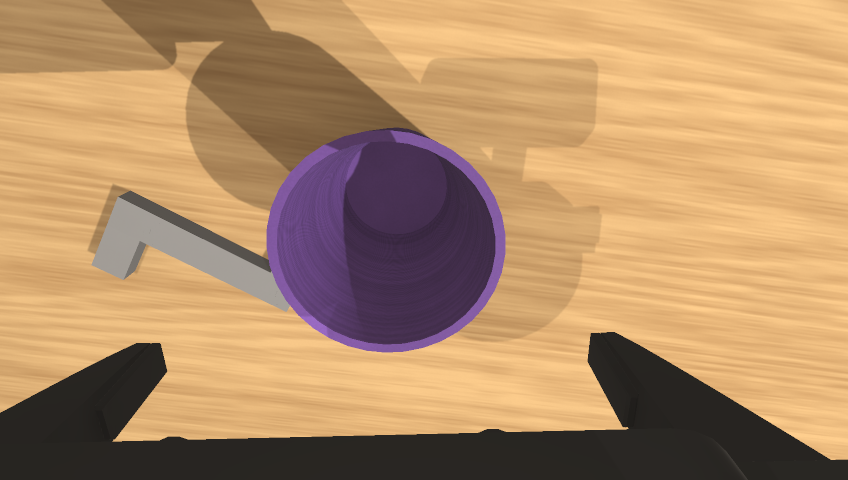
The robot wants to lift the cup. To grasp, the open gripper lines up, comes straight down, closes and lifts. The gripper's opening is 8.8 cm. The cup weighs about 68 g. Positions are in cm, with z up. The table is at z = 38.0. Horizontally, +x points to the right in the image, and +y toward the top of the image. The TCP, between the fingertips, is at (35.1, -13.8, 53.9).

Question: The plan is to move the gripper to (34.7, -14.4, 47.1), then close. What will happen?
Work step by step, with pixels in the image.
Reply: Open fingertips: (254, 256) and (513, 250)
Their height above the table: 9.1 cm
Way in: clear.
Between the pads: nothing. They close 0.2 cm short of it.
Answer: The fingers miss it, and close on air.

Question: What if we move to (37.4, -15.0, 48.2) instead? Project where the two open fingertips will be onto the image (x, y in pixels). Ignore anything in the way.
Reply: (327, 286) and (599, 280)

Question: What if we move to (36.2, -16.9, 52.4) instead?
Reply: (259, 425) and (600, 416)

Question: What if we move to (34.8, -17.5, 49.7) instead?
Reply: (241, 381) and (521, 374)

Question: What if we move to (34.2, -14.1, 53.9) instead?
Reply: (126, 370) and (545, 360)
